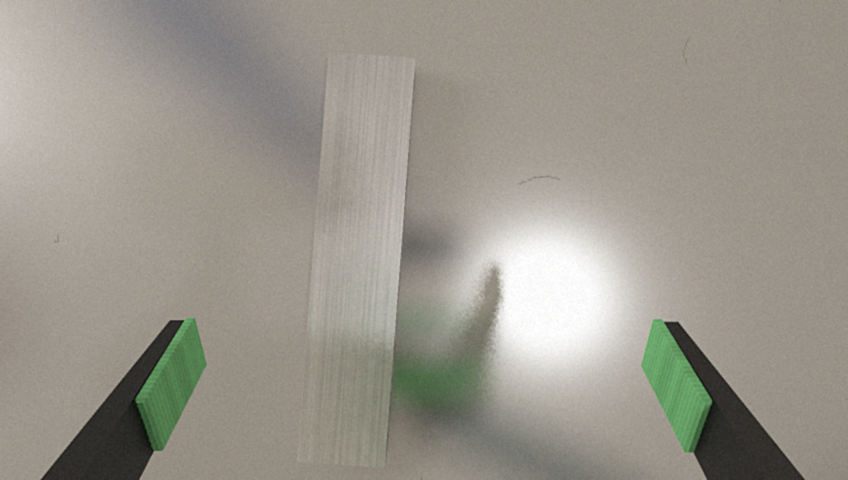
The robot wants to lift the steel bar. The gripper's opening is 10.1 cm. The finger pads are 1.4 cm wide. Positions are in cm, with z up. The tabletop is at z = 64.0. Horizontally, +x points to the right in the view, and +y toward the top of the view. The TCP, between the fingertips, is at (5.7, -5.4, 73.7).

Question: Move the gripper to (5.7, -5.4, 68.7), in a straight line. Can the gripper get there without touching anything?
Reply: Yes.
